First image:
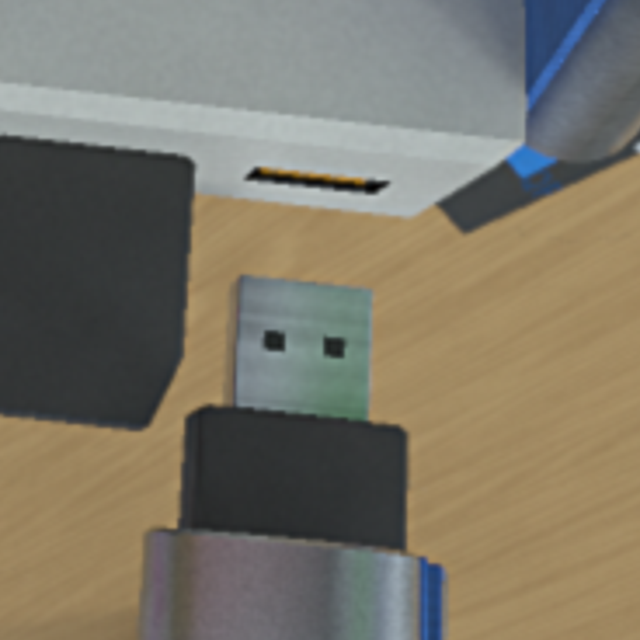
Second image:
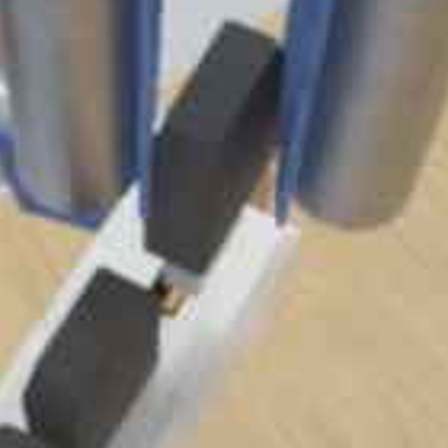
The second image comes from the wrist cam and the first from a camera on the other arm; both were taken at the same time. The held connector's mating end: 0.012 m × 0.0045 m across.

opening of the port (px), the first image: x=316, y=180
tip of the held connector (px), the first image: x=300, y=285
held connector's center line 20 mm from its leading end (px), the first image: x=290, y=510
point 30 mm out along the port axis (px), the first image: x=301, y=520
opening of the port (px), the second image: x=179, y=272
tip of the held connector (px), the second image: x=204, y=251
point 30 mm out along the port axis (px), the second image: x=188, y=146
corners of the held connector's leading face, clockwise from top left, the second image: x=210, y=204, x=243, y=220, x=198, y=300, x=163, y=283
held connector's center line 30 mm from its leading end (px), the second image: x=218, y=113
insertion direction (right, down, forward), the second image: [0.03, 0.45, 0.89]
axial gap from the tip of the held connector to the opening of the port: 9.0 mm
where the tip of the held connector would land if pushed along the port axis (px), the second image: x=200, y=284
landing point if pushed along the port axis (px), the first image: x=304, y=189
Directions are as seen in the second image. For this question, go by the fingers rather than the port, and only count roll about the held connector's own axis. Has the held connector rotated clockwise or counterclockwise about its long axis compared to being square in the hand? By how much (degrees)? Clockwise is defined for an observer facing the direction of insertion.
clockwise, 24.3 degrees
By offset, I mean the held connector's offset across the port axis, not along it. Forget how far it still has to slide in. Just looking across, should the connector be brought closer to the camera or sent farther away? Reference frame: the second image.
farther away
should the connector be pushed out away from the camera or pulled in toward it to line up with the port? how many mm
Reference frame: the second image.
pushed out away from the camera, 1.4 mm
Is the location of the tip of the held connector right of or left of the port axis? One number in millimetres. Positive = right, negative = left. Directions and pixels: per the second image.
2.8
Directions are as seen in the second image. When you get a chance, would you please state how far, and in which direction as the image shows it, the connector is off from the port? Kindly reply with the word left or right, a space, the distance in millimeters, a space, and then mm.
right 2.8 mm
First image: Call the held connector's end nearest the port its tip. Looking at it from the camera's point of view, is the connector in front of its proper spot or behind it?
behind
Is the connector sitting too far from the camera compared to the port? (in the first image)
Yes
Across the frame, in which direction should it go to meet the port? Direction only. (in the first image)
right
